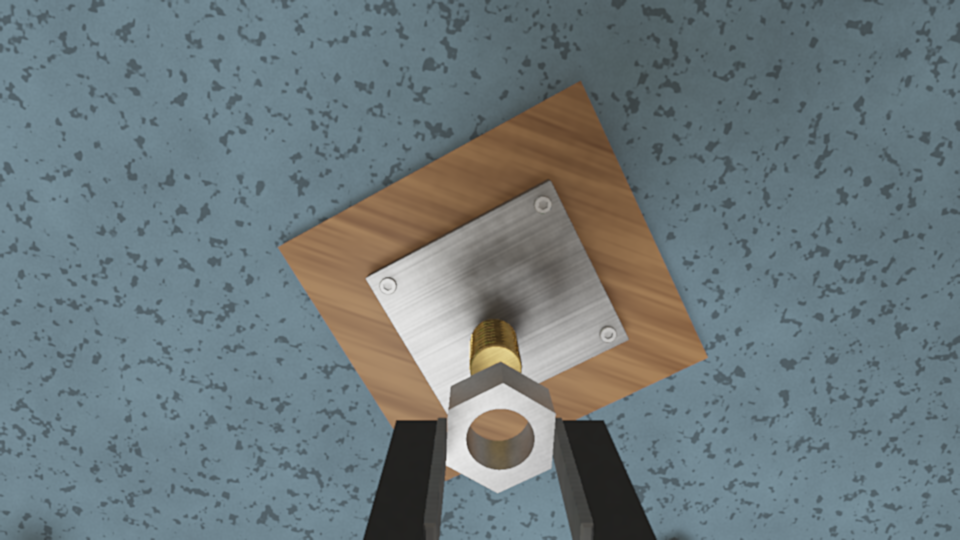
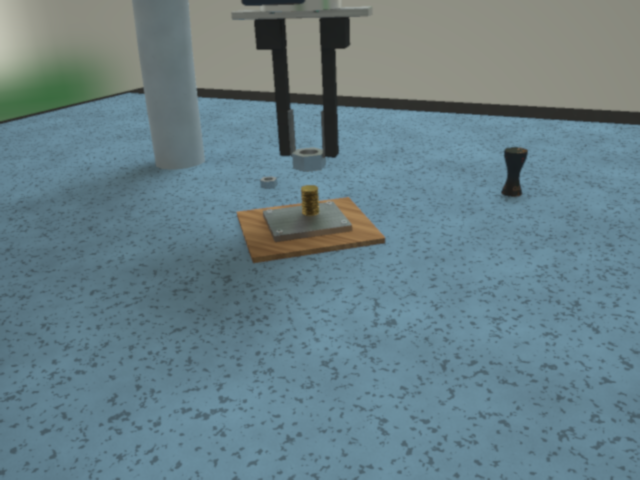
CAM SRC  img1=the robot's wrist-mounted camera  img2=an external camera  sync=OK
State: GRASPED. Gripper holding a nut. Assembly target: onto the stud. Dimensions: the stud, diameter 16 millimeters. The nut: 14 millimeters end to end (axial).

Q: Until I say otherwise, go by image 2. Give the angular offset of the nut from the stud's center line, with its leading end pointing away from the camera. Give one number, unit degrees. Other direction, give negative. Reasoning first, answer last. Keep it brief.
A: If it were straight, the nut would be seen about 73° from end-on
It's seen about 73° from end-on
Its rear end leans 73 - 73 = 0°
So: 0
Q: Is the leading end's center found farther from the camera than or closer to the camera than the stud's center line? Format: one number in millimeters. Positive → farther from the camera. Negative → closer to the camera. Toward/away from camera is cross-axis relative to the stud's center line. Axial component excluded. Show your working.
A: Image 2: leading end at (309, 167), stud at (309, 187)
Image 1: leading end at (498, 412), stud at (496, 370)
Let g be the gap along the axis, d the offset away from image 2's camera, and s the offset to the right in image 2
s ≈ 1.2 mm
In image 2 it looks 17.6 mm out along the axis: 0.94 g + 0.33 d = 17.6
In image 1 it looks 11.1 mm out along the axis: 0.41 g + 0.9 d + 0.17 s = 11.1
Solving: g = 17.2 mm, d = 4.3 mm
So: 4.3
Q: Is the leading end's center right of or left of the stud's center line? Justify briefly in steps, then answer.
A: Leading end at (309, 167), stud at (309, 187)
Gap along the axis ≈ 17.2 mm
Pushed straight on, it lands at (310, 185)
Its miss has a component of 1.3 px right
Scale that way ≈ 1.14 px/mm
Offset = 1.3 / 1.14 = 1.1 mm
So: Right
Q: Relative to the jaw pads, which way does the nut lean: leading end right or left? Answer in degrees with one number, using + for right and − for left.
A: 0
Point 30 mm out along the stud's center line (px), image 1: (500, 421)
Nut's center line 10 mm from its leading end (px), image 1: (499, 432)
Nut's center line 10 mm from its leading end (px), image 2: (309, 155)
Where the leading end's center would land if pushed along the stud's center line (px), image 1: (496, 384)
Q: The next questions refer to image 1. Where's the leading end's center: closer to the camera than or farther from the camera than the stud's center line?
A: Farther
